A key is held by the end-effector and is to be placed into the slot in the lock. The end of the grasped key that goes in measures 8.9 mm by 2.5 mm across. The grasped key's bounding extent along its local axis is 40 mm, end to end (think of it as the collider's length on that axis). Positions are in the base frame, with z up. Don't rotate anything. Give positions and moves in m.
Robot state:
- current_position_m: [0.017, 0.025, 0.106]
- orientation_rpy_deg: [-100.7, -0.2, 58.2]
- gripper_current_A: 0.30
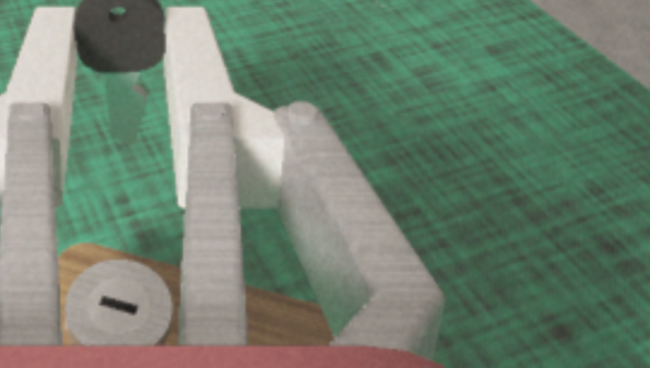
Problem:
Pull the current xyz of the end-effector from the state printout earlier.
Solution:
[0.017, 0.025, 0.106]
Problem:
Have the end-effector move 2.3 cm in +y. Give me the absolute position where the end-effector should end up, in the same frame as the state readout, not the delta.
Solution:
[0.017, 0.048, 0.106]
